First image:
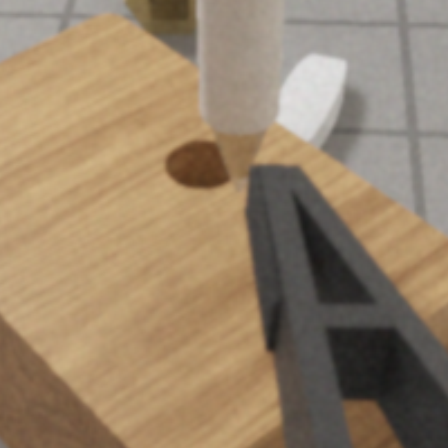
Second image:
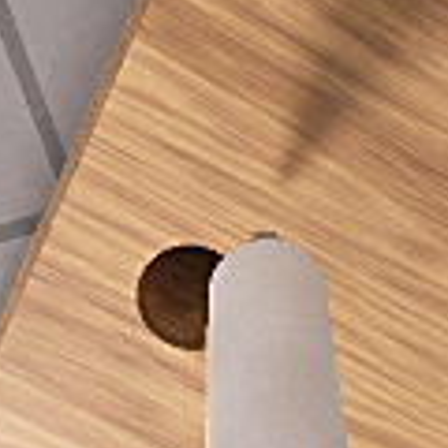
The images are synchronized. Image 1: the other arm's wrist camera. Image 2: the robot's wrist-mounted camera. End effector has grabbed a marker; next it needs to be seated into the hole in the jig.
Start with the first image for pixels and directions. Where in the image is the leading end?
[239, 190]
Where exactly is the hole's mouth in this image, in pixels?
[202, 164]
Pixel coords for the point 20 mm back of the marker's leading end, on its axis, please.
[239, 113]
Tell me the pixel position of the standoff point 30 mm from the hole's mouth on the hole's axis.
[202, 48]
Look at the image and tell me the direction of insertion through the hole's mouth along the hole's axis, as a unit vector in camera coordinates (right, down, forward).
[0.06, 0.72, 0.69]
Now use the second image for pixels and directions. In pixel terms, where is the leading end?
[264, 231]
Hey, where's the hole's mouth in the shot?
[191, 298]
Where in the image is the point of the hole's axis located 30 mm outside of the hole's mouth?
[181, 395]
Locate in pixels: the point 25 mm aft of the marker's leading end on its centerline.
[268, 310]
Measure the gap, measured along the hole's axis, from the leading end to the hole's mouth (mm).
5.4
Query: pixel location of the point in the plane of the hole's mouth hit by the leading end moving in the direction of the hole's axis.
[264, 217]
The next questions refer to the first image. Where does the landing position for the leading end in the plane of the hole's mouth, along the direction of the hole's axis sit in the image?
[238, 210]
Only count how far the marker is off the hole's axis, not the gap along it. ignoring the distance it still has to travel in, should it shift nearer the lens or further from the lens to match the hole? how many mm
further from the lens, 14.1 mm
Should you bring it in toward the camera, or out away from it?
Out away from it
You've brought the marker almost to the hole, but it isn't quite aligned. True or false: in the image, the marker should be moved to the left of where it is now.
True
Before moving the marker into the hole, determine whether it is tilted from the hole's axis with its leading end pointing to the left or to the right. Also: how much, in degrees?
1° right
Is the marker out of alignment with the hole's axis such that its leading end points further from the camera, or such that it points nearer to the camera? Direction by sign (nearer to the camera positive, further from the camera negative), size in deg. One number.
-1
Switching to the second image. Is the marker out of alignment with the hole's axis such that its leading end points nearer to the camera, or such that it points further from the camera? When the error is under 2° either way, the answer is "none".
none
